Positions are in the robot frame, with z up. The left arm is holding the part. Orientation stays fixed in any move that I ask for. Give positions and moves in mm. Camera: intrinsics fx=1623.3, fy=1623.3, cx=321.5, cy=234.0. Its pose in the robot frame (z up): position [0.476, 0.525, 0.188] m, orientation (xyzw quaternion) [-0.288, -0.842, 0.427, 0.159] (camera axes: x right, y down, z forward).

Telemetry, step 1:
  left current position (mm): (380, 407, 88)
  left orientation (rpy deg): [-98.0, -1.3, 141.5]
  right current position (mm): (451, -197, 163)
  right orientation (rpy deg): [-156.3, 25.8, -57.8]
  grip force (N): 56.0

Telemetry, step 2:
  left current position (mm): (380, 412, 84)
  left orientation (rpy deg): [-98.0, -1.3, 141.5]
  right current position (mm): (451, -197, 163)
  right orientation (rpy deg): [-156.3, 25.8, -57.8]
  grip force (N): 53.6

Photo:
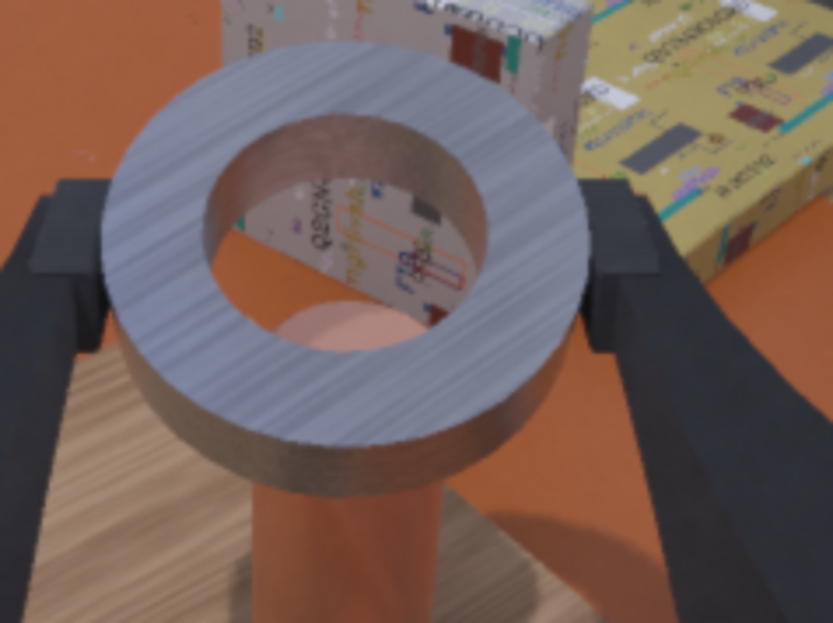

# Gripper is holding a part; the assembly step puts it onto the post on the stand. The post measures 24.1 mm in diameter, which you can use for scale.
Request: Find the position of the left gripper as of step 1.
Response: (380, 407, 88)
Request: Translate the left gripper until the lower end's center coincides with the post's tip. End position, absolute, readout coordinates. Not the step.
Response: (373, 406, 67)
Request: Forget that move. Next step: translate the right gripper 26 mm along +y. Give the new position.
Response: (451, -171, 163)
